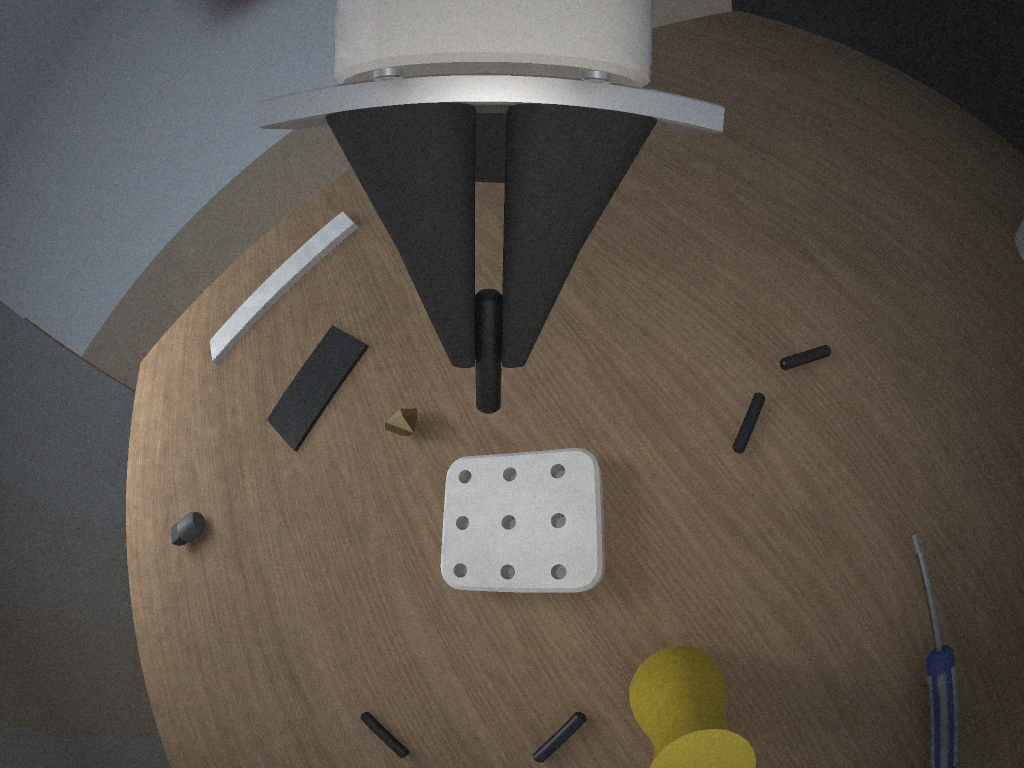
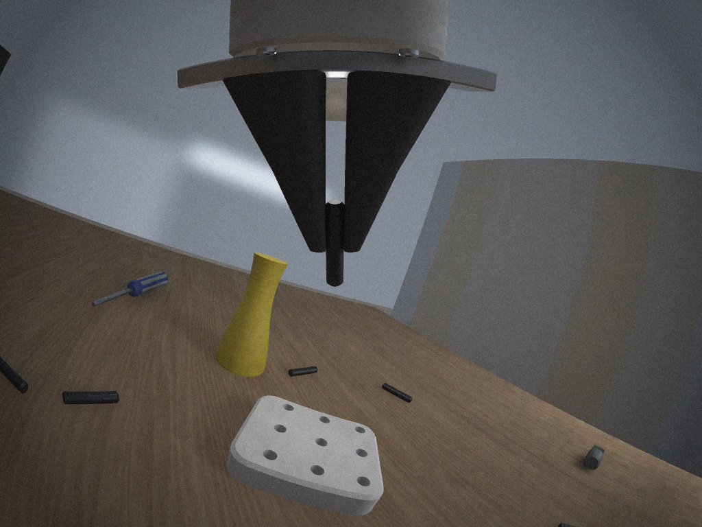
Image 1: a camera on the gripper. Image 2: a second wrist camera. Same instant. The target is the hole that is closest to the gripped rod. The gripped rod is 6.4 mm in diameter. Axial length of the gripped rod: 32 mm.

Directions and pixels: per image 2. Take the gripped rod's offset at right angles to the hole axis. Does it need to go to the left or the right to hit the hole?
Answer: left
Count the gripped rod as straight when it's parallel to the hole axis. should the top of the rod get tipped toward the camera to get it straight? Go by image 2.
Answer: no
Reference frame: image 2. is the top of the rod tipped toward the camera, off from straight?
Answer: yes
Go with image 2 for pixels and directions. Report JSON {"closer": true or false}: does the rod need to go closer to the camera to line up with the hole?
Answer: {"closer": true}
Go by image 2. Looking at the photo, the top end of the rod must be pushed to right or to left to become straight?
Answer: right
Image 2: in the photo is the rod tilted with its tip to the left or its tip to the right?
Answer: right
